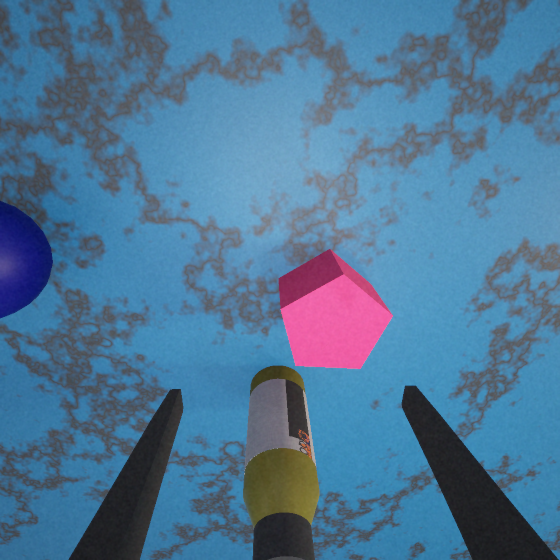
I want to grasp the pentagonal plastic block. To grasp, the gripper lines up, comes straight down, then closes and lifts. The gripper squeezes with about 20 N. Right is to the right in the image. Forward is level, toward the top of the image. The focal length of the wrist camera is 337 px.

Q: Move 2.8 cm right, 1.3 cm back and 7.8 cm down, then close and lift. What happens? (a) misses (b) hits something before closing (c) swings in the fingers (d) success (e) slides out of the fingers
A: d

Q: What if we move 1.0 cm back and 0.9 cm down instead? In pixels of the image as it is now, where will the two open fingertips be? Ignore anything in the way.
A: [189, 401] and [393, 398]

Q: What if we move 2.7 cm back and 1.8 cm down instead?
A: [197, 415] and [381, 412]

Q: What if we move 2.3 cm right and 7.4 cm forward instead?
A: [228, 217] and [504, 217]

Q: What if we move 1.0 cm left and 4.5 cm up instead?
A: [107, 514] and [425, 505]

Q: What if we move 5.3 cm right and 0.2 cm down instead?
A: [311, 392] and [525, 389]

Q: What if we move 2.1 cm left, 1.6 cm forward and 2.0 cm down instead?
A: [140, 337] and [345, 335]
